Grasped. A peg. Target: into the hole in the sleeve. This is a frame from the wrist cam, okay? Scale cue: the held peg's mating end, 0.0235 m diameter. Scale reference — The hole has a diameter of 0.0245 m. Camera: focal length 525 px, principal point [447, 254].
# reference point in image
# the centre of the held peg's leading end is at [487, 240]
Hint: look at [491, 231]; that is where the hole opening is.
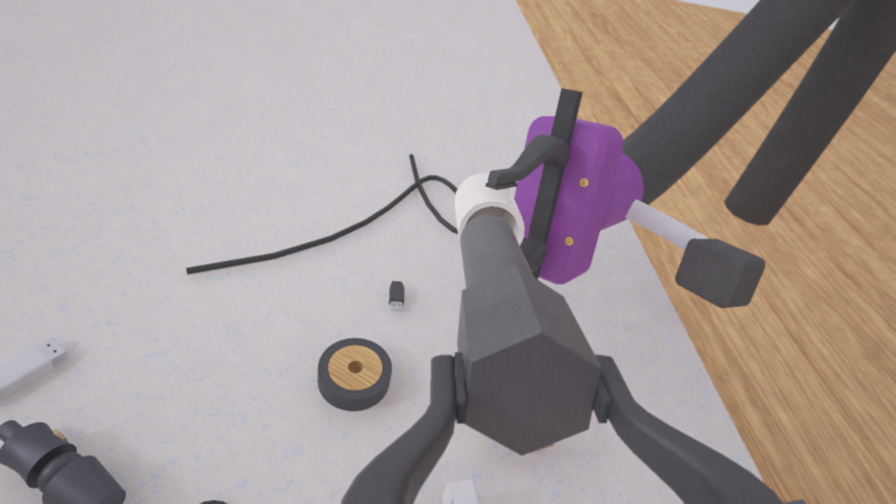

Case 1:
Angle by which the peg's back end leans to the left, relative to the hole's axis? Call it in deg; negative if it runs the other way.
-1
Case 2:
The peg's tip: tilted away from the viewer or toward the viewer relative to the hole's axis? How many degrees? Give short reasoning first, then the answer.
If it were straight, the peg would be seen about 24° from end-on
It's seen about 20° from end-on
Its back end leans 24 - 20 = 4° toward the viewer, so its tip points away from the viewer
So: 4 degrees away
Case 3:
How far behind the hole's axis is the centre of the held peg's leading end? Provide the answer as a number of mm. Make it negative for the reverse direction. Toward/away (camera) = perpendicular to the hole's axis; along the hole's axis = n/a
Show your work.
Tip at [487, 240], hole at [491, 231]
Gap along the axis ≈ 10.7 mm
Pushed straight in, it lands at [485, 231]
Its miss has a component of 2.0 px toward the viewer
Scale that way ≈ 2.05 px/mm
Offset = 2.0 / 2.05 = 1.0 mm
So: -1.0
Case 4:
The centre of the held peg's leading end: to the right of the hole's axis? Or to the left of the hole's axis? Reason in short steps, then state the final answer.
Tip at [487, 240], hole at [491, 231]
Gap along the axis ≈ 10.7 mm
Pushed straight in, it lands at [485, 231]
Its miss has a component of 5.9 px to the left
Scale that way ≈ 2.23 px/mm
Offset = 5.9 / 2.23 = 2.6 mm
So: Left
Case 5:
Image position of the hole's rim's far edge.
[497, 255]
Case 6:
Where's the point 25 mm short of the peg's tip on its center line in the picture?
[493, 261]
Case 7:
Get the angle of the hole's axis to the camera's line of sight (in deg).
23
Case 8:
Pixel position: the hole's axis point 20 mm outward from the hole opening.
[496, 250]
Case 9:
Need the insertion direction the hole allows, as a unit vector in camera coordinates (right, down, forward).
[-0.02, -0.42, 0.91]
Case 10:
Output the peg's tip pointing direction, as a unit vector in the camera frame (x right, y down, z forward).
[-0.02, -0.35, 0.94]
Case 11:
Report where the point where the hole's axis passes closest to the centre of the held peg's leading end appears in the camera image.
[493, 241]
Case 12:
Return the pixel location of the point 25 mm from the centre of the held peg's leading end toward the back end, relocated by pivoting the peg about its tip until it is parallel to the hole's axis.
[493, 266]
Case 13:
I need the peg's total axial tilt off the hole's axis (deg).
4
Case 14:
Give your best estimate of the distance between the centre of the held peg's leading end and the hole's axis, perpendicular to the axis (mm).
2.8
